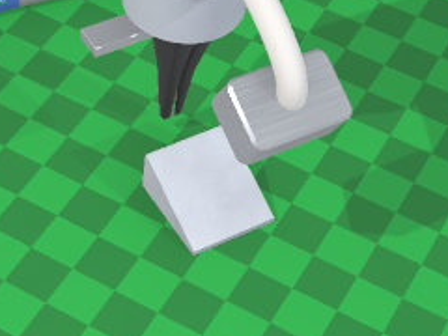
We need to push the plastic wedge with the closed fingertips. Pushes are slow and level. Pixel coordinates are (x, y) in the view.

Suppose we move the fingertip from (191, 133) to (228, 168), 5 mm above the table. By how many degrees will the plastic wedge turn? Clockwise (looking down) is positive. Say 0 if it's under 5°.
26
